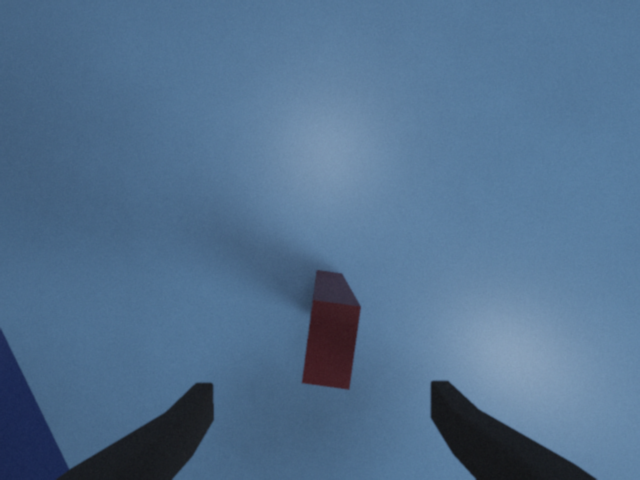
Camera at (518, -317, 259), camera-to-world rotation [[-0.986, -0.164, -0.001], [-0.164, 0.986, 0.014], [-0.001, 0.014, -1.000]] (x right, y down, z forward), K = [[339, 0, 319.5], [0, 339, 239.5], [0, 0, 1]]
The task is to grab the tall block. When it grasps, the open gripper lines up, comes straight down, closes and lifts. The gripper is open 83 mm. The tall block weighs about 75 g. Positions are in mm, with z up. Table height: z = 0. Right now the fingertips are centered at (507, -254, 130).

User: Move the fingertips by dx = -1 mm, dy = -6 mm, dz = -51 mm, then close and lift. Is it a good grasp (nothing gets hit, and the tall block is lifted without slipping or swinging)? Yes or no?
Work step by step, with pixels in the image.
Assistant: Open fingertips: (248, 345) and (403, 343)
Their height above the table: 79 mm
Way in: clear.
The fingers overlap it by 42 mm from their tips.
Width at the pads: 20 mm
Once gripped, the pads press on it head-on.
Weight: about 75 g
Center of mass: (328, 311), 14 mm horizontally from the middle of where it's gripped
The pads can hold that.
Answer: Yes
